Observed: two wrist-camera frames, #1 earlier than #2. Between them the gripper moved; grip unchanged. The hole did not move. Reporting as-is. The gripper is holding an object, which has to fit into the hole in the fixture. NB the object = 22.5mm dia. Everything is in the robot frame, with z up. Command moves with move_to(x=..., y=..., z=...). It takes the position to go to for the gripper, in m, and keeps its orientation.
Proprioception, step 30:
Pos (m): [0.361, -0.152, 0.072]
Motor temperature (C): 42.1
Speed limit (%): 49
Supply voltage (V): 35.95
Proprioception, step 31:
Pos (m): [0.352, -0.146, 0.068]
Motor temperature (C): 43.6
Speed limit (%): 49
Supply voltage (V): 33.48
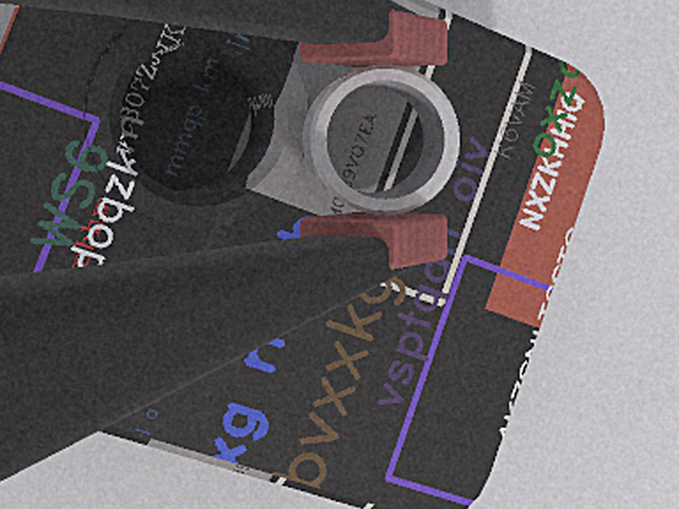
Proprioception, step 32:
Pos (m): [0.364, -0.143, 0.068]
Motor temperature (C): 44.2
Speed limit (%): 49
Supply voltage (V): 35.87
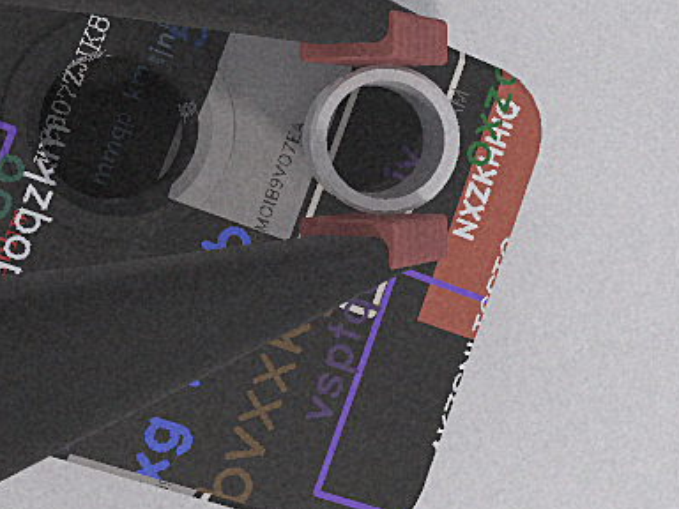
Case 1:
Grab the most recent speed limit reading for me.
49%
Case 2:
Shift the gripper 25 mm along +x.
move_to(x=0.389, y=-0.143, z=0.068)
